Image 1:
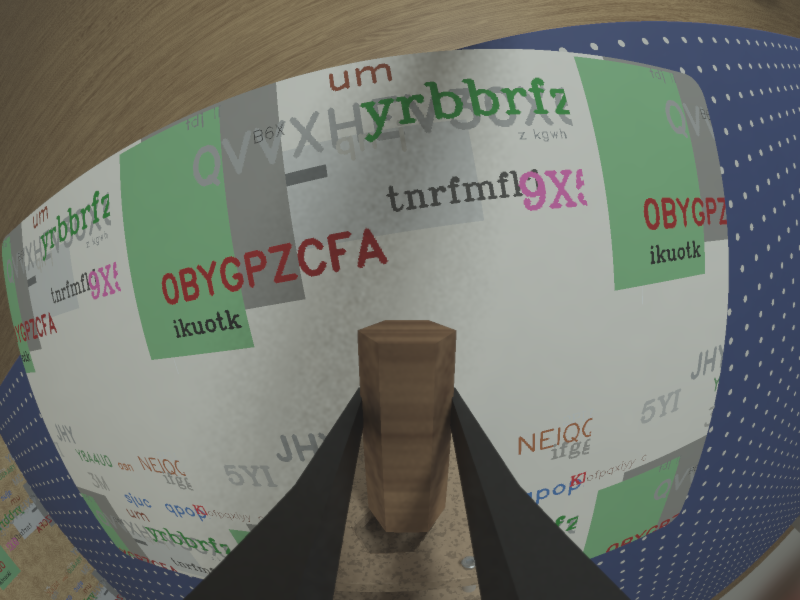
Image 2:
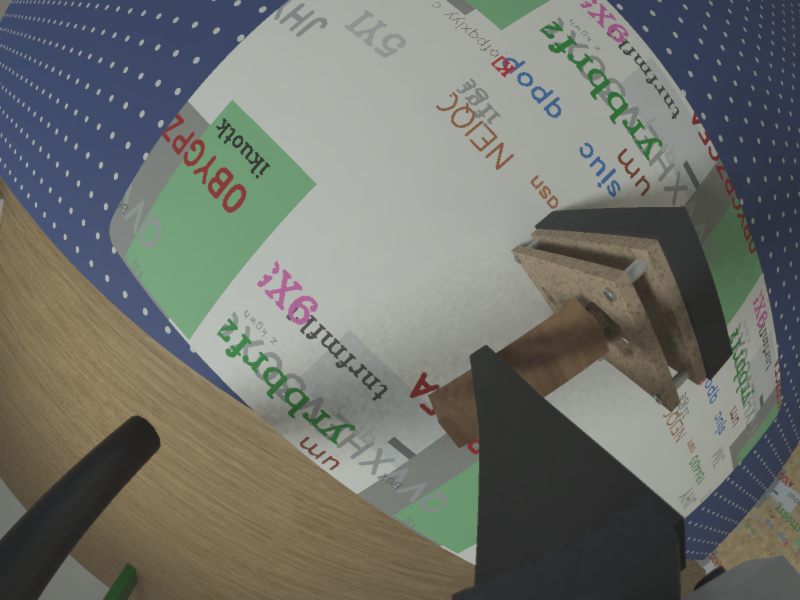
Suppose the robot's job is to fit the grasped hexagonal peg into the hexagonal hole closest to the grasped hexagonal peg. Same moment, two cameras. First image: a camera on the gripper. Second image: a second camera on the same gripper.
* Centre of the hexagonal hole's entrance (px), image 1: (392, 525)
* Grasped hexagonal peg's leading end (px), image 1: (406, 508)
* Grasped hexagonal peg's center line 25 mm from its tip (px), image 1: (406, 456)
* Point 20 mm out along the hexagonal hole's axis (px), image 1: (385, 487)
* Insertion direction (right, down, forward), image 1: [0.10, 0.98, 0.19]
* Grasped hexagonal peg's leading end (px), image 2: (588, 327)
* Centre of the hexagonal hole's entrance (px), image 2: (608, 330)
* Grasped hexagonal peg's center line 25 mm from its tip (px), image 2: (538, 362)
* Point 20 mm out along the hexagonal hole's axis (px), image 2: (572, 362)
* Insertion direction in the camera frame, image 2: [0.77, -0.62, -0.15]
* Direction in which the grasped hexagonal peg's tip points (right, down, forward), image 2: [0.82, -0.55, -0.13]
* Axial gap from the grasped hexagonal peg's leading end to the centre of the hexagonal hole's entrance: 5.9 mm
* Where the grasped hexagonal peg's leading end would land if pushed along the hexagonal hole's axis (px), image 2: (598, 317)
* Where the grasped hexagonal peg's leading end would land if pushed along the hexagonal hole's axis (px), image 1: (408, 518)
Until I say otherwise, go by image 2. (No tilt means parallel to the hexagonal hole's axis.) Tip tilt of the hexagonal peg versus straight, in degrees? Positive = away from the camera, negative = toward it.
+3°
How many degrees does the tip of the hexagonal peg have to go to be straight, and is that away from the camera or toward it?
3°, toward the camera
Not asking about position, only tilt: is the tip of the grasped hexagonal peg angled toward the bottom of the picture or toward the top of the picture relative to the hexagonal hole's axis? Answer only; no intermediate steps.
Down
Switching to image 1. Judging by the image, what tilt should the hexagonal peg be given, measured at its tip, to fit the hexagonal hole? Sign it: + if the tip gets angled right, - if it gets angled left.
6°
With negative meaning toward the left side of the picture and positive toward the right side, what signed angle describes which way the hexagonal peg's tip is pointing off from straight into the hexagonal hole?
-6°
